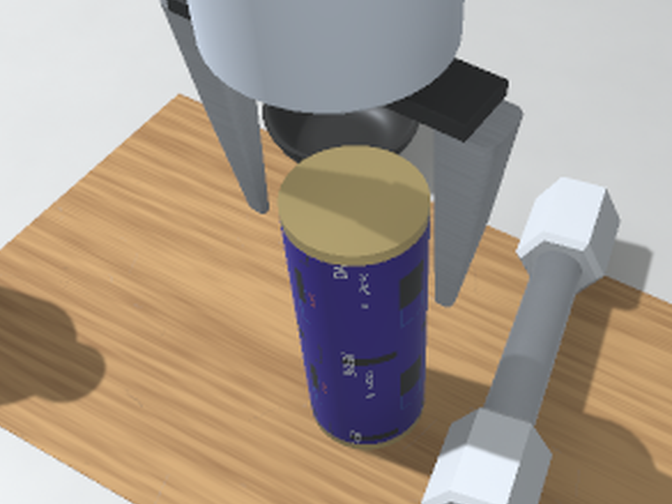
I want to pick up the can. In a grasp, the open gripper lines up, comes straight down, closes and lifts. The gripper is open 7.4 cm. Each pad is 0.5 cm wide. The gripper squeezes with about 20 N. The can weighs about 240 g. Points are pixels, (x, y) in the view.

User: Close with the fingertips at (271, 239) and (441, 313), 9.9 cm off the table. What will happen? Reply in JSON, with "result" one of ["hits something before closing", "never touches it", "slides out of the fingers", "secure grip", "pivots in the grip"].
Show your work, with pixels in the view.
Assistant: Way in: clear.
The fingers overlap it by 3.5 cm from their tips.
Width at the pads: 5.2 cm
Once gripped, the pads press on it about 10° from head-on.
Weight: about 240 g
Center of mass: (362, 314), 0.6 cm horizontally from the middle of where it's gripped
The pads can hold that.
Answer: {"result": "secure grip"}
